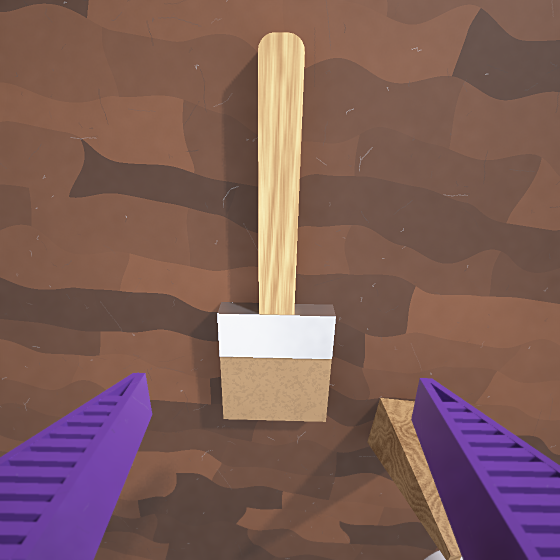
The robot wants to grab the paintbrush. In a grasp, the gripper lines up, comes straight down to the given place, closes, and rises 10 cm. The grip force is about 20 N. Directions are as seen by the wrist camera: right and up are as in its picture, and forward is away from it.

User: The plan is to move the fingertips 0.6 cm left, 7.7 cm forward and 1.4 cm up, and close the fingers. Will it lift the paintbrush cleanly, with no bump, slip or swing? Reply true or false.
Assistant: true

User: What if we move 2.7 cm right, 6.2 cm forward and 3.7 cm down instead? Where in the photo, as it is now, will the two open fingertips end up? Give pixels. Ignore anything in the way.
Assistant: (249, 430) and (423, 434)

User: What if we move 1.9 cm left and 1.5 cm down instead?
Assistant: (88, 442) and (354, 447)
